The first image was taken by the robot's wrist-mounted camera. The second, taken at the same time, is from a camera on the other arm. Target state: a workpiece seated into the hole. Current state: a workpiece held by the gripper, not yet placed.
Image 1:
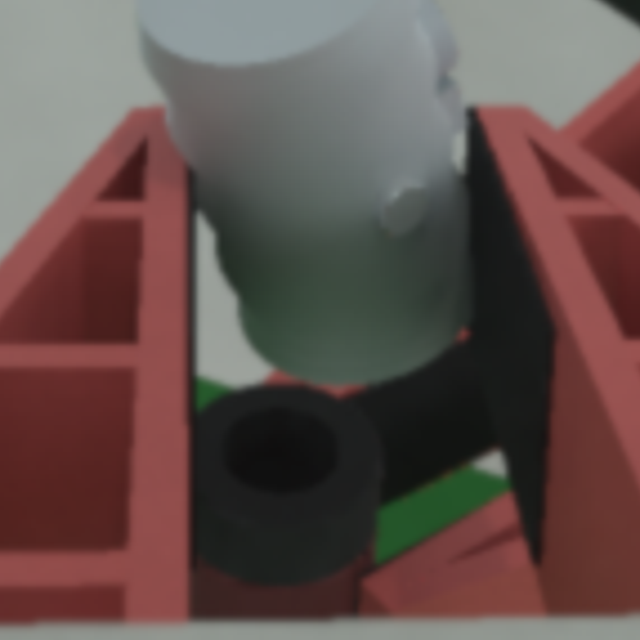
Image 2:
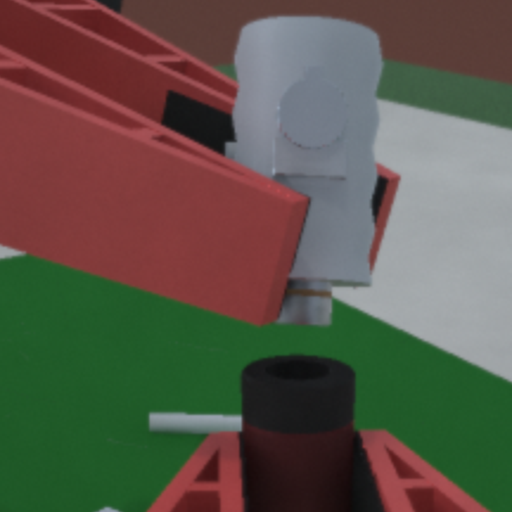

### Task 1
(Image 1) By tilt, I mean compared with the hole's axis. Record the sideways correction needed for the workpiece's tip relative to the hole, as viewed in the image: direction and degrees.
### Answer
Left, 14°
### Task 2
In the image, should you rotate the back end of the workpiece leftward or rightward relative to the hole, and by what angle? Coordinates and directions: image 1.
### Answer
Rightward, 14°
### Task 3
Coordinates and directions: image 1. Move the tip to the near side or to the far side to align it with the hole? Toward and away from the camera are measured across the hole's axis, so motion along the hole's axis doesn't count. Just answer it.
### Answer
near side
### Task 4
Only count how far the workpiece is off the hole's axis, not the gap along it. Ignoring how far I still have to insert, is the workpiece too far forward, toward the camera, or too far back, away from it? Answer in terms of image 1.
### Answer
It's too far back.
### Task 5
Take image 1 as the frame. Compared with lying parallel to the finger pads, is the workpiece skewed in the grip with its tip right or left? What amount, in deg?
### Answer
right, 15°
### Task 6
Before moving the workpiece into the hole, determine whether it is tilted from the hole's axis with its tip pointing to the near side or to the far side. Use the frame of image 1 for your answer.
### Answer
far side
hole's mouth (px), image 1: [280, 449]
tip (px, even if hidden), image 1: [374, 332]
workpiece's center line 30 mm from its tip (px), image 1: [284, 35]
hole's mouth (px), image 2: [298, 370]
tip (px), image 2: [297, 324]
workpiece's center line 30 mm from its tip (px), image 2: [307, 81]
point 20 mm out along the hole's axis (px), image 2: [300, 220]
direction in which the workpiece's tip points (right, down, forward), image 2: [-0.04, 1.00, 0.05]
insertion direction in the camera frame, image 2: [-0.02, 0.95, 0.32]
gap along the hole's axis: 8.3 mm
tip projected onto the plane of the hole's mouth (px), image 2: [296, 388]
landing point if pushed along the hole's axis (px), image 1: [369, 413]
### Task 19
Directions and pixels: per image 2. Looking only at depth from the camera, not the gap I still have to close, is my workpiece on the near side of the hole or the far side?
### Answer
It's on the near side.
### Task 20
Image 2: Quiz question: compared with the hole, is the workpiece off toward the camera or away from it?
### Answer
Toward it
